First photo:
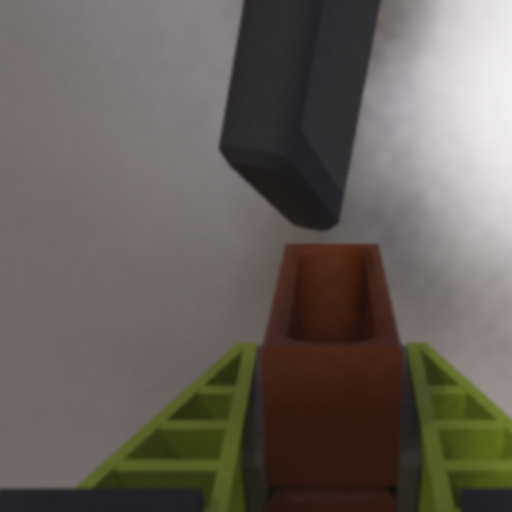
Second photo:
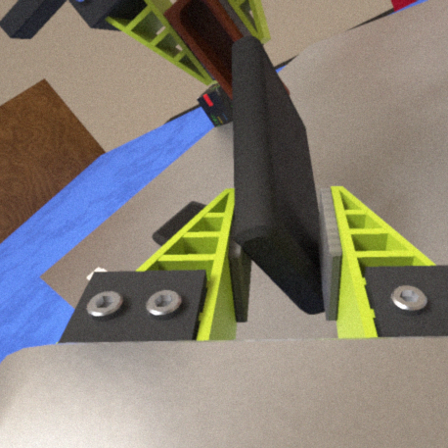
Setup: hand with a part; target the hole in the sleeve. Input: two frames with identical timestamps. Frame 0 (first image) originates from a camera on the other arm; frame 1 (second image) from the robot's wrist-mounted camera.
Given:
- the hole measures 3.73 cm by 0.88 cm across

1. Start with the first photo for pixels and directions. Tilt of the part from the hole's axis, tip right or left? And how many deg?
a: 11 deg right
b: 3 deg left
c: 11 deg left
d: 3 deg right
c

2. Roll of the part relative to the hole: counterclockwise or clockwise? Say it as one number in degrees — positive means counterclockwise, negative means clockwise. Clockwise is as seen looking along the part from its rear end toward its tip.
-12

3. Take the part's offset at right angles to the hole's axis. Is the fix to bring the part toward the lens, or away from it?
Toward the lens, 12.5 mm.

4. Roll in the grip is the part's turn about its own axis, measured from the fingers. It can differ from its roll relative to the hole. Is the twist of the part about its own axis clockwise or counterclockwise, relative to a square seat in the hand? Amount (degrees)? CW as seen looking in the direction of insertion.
Counterclockwise, 23 deg

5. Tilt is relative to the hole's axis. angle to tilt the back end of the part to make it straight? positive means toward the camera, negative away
+21°

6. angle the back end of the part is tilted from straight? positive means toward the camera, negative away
-21°
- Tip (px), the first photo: (285, 202)
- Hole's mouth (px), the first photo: (331, 284)
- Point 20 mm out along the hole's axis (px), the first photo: (331, 93)
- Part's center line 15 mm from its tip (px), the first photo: (308, 79)
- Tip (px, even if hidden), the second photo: (271, 91)
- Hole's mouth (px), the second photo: (230, 63)
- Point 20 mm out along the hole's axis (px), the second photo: (222, 76)
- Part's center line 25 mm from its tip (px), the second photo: (278, 152)
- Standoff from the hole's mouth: 6.8 mm
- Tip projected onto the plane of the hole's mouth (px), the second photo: (272, 85)
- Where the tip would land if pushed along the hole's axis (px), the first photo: (287, 257)
